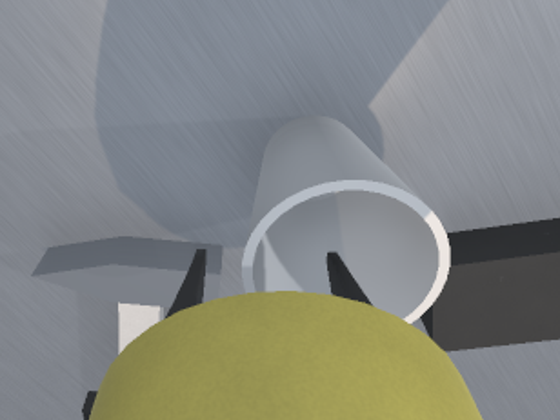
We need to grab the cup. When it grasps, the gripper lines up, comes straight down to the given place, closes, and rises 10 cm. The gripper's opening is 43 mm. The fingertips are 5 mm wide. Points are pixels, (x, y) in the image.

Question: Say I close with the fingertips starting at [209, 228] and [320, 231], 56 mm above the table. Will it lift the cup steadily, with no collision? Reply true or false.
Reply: true
